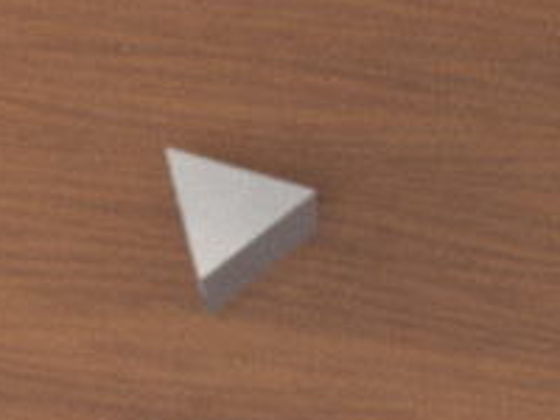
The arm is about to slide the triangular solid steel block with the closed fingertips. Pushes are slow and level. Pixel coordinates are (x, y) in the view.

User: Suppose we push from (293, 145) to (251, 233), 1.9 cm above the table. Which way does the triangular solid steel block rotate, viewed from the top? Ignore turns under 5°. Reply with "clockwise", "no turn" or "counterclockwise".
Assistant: clockwise
